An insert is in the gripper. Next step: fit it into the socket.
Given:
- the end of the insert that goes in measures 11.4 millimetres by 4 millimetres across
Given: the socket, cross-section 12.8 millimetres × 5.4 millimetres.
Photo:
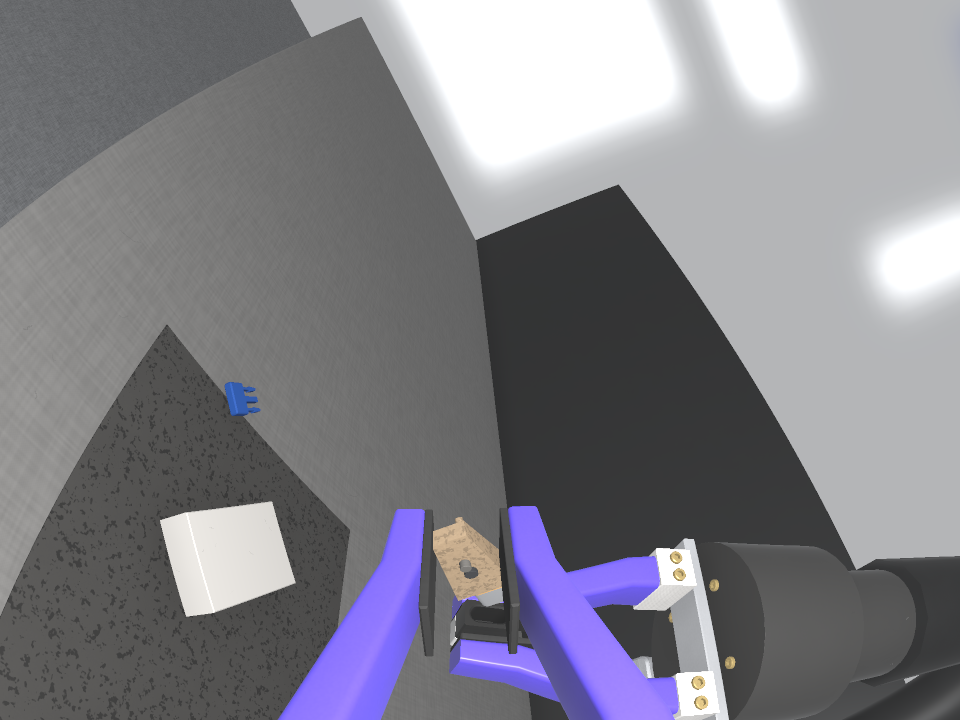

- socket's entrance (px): (489, 614)
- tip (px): (498, 597)
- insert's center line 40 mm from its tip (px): (448, 535)
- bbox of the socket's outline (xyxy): [471, 605, 508, 622]
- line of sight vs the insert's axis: 32°
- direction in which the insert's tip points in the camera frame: [0.34, 0.74, 0.59]
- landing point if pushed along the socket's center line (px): (490, 608)
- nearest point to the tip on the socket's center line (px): (498, 603)

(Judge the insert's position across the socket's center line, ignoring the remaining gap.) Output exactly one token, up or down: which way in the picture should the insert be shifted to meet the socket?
down

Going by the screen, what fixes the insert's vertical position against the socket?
Bring it lower

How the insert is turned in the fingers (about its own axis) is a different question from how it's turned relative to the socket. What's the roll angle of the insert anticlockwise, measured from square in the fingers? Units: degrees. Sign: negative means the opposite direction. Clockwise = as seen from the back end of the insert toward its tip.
+7

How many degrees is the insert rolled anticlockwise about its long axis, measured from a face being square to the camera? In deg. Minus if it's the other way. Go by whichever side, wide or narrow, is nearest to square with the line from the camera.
-23

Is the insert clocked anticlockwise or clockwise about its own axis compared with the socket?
anticlockwise

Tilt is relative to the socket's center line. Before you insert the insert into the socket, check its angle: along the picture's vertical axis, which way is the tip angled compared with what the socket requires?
Down

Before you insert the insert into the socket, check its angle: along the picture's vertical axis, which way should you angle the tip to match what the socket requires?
Up

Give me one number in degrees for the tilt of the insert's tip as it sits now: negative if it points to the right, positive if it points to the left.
-35°

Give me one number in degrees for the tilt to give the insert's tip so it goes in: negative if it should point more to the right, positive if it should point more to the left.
+35°
